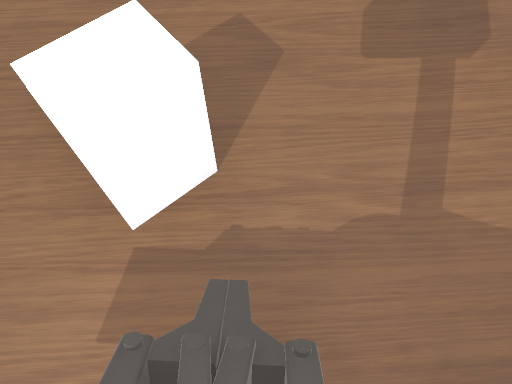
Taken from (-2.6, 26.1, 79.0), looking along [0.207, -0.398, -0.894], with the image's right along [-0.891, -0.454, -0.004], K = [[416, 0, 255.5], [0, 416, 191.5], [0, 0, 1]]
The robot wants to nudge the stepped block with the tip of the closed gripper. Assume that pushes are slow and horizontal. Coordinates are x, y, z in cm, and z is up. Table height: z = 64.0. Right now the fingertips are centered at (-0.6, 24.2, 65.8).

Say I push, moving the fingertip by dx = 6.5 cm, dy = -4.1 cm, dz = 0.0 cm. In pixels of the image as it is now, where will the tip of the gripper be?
(130, 132)

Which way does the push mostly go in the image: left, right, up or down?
up

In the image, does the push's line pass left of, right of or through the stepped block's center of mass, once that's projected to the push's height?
Through it

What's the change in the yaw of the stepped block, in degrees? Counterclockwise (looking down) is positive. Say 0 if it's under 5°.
0
